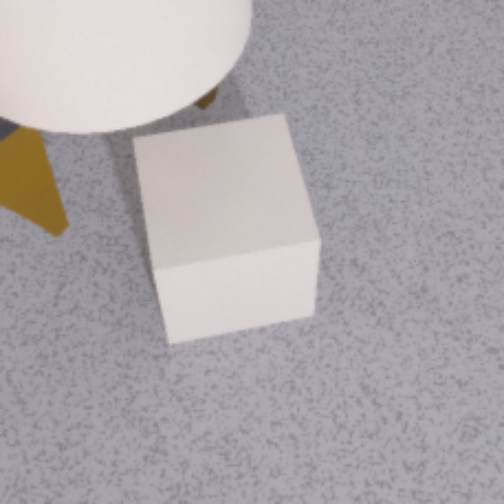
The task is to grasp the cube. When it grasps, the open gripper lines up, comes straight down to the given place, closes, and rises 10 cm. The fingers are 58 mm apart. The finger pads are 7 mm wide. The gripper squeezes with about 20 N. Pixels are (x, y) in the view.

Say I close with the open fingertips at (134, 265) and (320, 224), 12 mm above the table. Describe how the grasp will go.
It's held firmly, and lifts cleanly.
